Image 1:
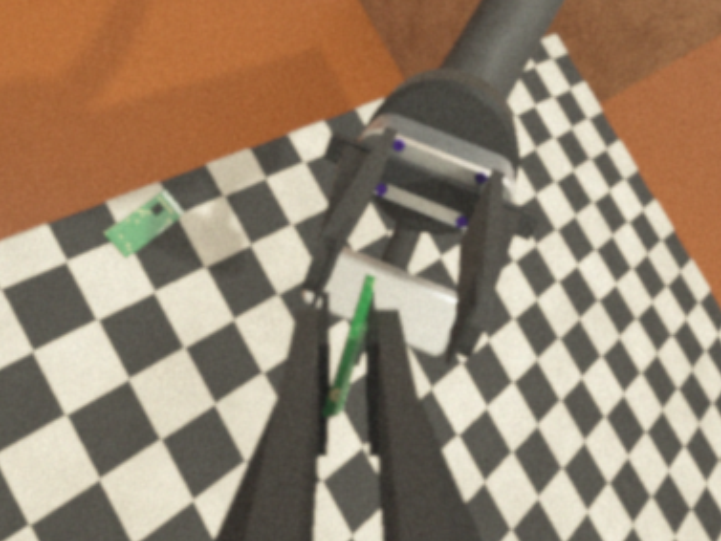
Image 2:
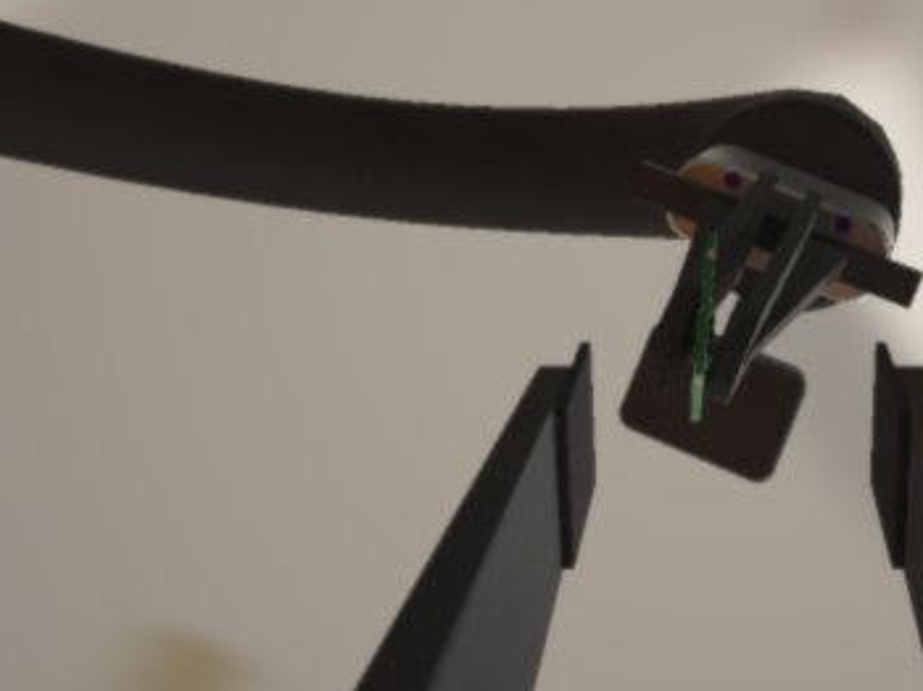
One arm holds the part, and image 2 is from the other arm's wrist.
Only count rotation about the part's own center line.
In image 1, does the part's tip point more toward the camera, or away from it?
away
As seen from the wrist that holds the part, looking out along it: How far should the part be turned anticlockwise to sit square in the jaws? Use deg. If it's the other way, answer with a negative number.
17
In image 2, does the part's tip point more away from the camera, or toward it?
toward
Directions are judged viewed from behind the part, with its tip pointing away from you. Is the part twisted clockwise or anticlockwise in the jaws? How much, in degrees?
clockwise, 17 degrees
